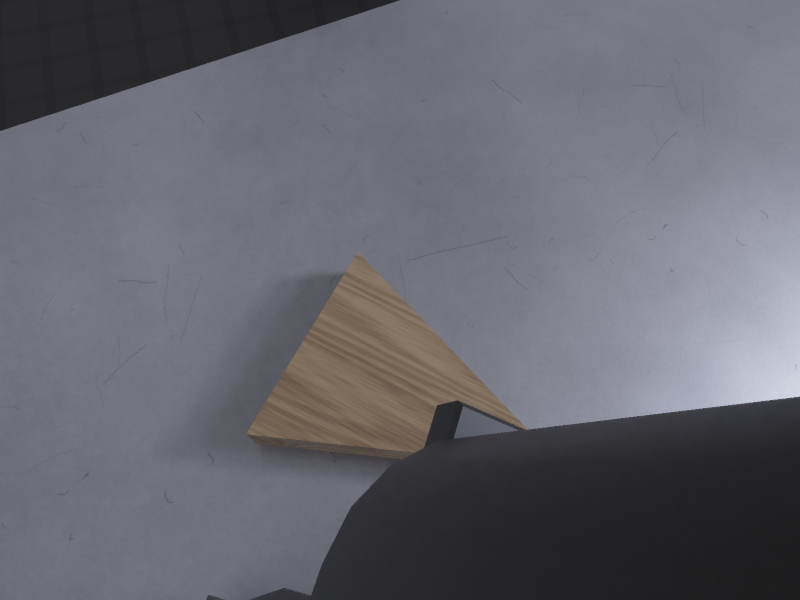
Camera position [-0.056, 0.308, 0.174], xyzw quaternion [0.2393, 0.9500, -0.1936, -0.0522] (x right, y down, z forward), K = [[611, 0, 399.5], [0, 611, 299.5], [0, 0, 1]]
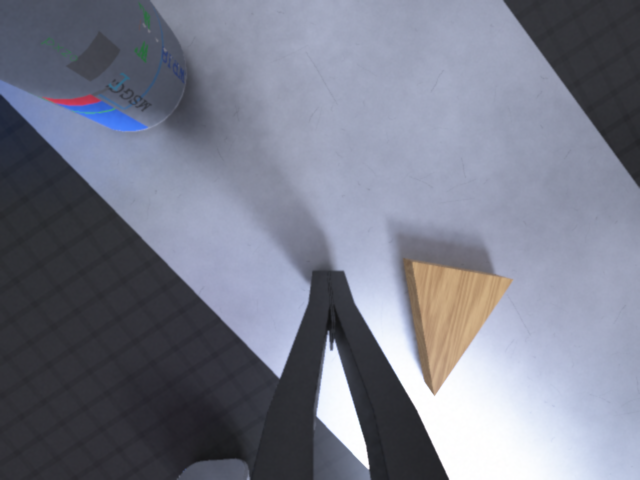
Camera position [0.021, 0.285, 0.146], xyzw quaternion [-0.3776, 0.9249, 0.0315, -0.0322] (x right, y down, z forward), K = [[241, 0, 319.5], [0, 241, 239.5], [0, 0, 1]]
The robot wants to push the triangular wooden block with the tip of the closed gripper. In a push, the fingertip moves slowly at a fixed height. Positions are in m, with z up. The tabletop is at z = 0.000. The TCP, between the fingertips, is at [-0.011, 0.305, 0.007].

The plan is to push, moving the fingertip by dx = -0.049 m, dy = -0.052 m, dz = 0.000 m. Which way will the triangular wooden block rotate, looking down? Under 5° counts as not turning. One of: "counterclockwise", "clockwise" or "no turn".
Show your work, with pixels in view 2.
The push goes from [327, 283] to [447, 278].
In view 2, it goes mostly right.
The center of mass is at [446, 309].
The push's line passes above the center of mass.
Pushing right, above the center of mass, turns it clockwise.
Answer: clockwise
